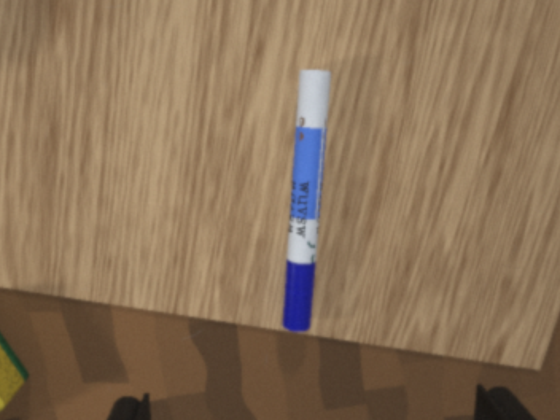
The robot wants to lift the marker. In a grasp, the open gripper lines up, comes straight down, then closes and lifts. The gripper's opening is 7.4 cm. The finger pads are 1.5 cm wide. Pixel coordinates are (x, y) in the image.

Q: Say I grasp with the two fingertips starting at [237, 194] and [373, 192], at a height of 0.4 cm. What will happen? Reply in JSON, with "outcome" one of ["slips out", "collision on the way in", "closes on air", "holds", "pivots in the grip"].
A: {"outcome": "holds"}
